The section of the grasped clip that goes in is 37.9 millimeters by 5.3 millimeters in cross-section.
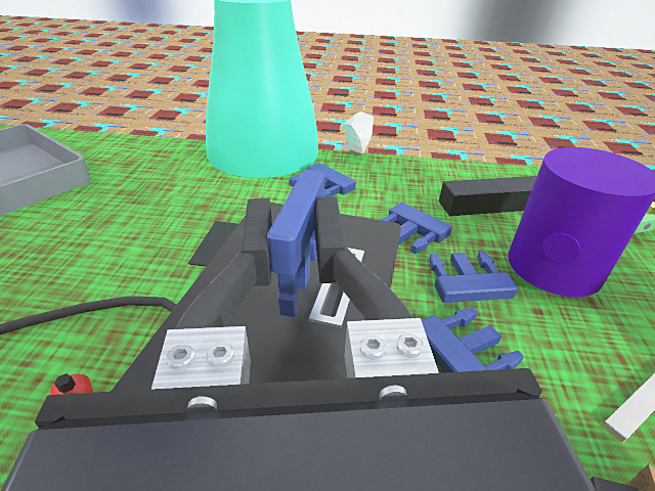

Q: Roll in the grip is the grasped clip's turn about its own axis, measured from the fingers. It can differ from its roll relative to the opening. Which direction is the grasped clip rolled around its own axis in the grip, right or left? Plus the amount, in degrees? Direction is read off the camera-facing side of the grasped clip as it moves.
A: Left, 17°

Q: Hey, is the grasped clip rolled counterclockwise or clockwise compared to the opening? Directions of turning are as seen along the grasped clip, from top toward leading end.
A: Counterclockwise

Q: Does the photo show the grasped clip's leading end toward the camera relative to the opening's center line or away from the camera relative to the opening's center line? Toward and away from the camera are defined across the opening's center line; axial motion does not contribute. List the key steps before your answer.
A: Leading end at x=300, y=282, opening at x=339, y=281
Gap along the axis ≈ 8.3 mm
Pushed straight in, it lands at x=300, y=298
Its miss has a component of 18.5 px toward the camera
Scale that way ≈ 1.79 px/mm
Offset = 18.5 / 1.79 = 10.3 mm
Answer: Toward
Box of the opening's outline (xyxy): [319, 251, 356, 317]
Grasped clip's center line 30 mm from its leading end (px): x=299, y=213
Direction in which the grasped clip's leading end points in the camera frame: [-0.02, 0.79, 0.61]
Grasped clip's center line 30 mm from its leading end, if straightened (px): x=299, y=213
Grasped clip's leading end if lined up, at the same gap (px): x=340, y=265
